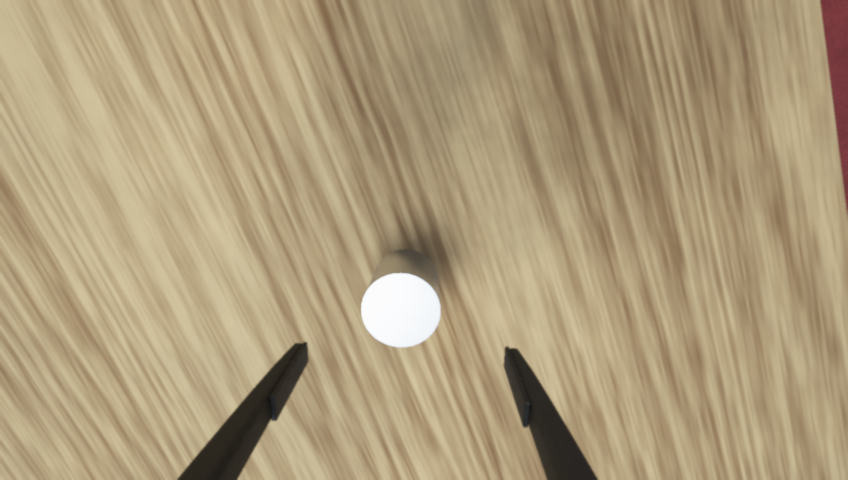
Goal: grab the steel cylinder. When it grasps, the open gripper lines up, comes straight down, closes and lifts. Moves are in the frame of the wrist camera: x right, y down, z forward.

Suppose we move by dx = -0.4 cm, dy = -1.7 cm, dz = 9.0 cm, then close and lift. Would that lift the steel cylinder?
Yes

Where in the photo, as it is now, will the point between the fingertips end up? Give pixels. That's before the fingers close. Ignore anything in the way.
[405, 283]
